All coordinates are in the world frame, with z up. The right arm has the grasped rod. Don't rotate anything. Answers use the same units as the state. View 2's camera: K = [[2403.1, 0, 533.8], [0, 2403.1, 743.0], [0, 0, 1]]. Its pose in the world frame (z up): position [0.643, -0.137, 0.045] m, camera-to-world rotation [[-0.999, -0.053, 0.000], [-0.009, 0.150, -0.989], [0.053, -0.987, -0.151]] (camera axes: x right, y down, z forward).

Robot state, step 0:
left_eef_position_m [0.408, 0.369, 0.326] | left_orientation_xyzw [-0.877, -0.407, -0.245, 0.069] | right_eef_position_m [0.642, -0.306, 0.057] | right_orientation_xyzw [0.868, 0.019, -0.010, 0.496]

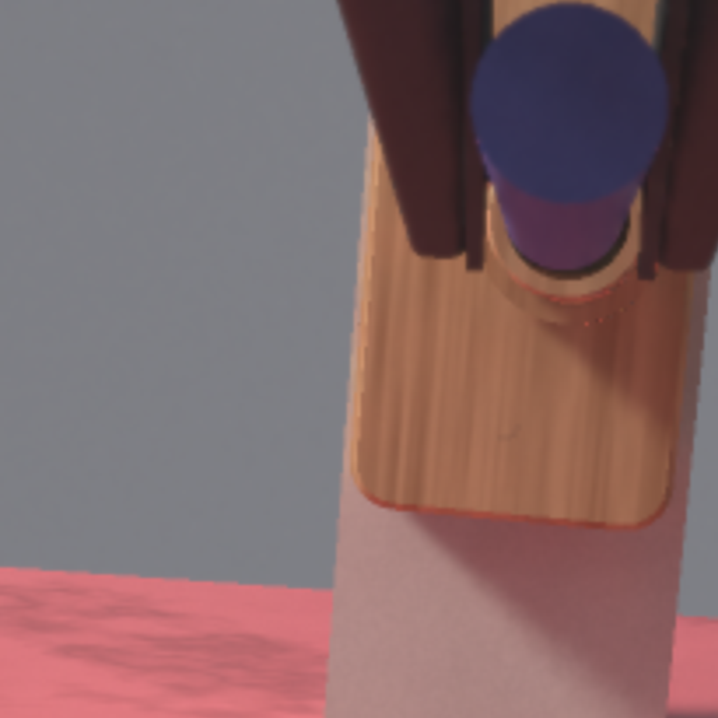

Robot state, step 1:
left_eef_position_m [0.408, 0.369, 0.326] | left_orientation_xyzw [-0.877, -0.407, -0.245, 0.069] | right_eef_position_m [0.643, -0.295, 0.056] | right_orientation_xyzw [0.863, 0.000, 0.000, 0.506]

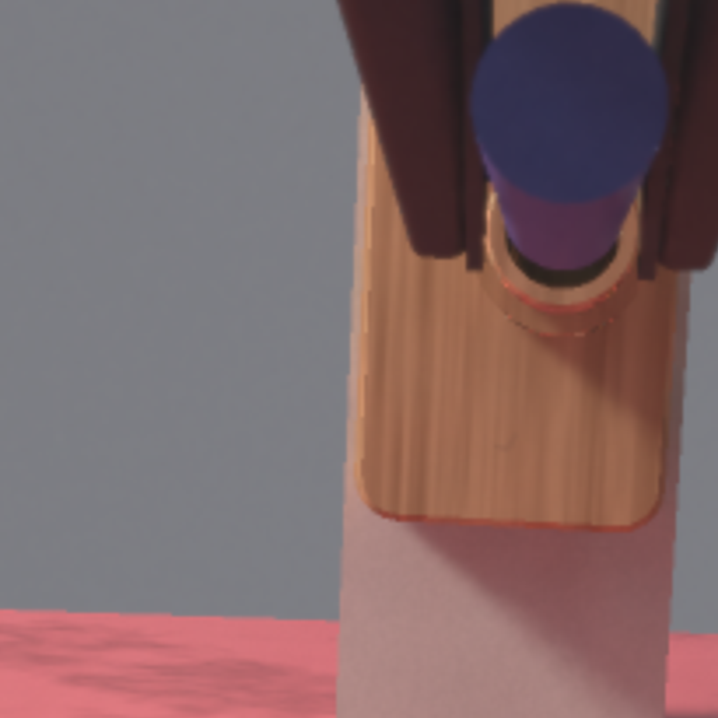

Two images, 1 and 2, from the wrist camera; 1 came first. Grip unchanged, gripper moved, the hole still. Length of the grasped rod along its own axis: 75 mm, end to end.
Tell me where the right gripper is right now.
[0.643, -0.295, 0.056]
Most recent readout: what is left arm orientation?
[-0.877, -0.407, -0.245, 0.069]
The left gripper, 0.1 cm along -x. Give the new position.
[0.407, 0.369, 0.326]
